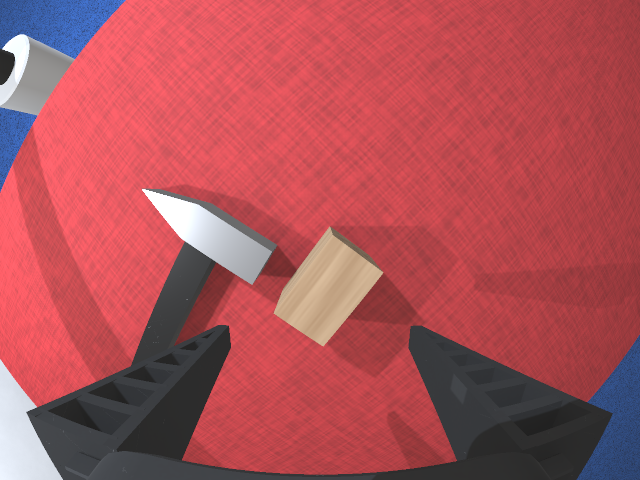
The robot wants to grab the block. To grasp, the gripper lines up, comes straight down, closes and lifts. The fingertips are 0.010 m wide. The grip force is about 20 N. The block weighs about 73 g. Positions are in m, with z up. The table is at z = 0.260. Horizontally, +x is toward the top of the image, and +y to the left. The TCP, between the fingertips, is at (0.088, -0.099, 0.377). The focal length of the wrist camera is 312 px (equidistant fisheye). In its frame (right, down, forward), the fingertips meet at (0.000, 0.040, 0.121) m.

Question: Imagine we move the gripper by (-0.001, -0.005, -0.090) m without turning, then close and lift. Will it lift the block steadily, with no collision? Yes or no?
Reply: Yes

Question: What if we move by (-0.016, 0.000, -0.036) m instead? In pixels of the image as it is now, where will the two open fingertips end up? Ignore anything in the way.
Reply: (250, 334) and (388, 334)

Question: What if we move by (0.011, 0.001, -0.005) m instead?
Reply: (228, 308) and (406, 309)

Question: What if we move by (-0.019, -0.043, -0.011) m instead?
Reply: (333, 364) and (480, 354)

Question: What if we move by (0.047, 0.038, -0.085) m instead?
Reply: (207, 211) and (318, 210)

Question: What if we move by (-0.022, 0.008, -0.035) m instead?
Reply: (237, 344) and (374, 345)

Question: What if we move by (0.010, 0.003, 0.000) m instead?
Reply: (220, 314) and (404, 315)

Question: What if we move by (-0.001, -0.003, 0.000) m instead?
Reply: (236, 338) and (415, 338)
